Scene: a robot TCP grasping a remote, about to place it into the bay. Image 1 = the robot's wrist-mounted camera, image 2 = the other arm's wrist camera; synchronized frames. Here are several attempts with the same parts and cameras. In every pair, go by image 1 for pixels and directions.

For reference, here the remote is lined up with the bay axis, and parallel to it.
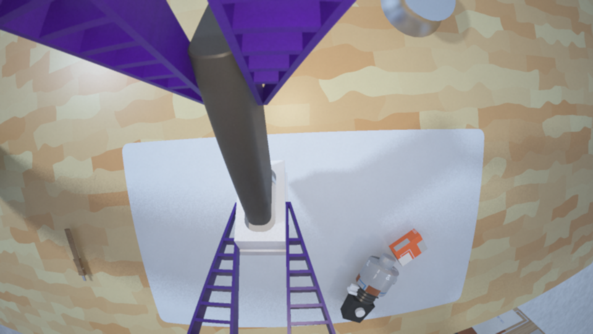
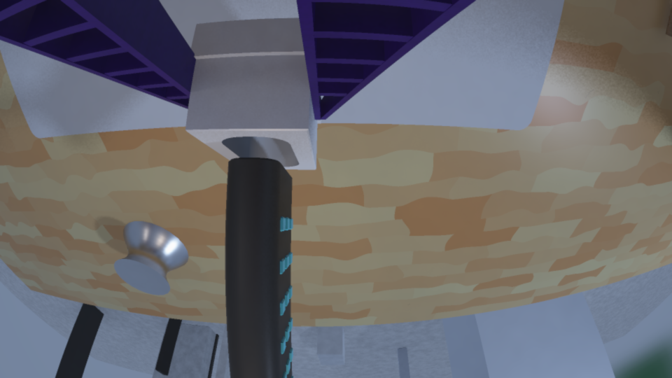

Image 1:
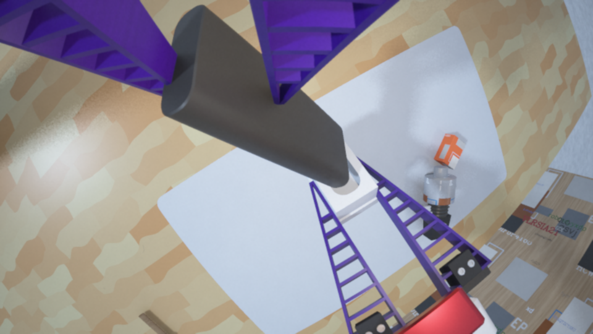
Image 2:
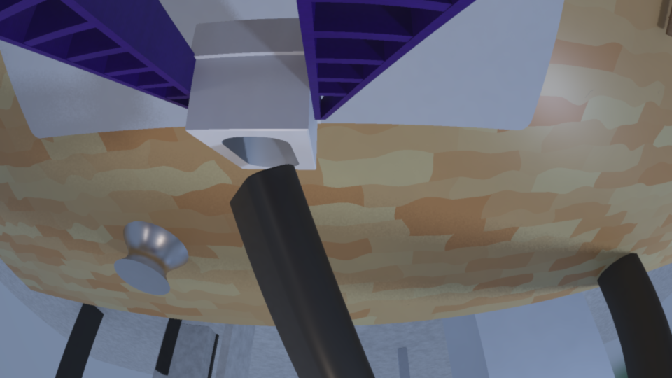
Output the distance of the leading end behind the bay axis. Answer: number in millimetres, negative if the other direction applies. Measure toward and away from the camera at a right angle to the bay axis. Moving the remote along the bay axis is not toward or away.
1.0

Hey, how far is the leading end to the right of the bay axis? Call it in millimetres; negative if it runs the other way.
2.0

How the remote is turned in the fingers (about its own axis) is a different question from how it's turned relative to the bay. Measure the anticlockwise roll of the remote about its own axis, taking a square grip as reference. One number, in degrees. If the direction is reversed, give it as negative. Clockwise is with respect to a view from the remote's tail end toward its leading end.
4.3

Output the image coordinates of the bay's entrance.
(333, 164)

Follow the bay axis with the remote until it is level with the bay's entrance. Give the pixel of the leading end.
(336, 162)

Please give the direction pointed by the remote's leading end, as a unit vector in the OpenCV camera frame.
[0.48, 0.25, 0.84]

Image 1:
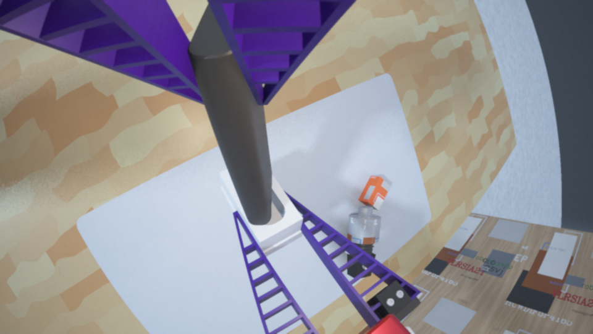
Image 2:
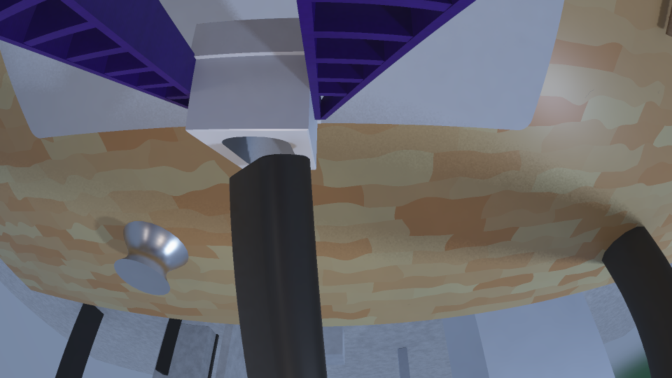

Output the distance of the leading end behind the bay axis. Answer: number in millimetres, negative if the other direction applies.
-3.1

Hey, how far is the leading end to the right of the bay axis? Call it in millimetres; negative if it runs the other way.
0.9

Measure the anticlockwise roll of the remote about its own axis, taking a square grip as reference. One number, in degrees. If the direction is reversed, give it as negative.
0.0

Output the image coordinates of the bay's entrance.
(258, 194)

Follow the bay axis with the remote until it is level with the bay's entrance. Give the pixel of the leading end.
(260, 198)

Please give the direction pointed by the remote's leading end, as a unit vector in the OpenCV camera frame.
[-0.02, 0.54, 0.84]
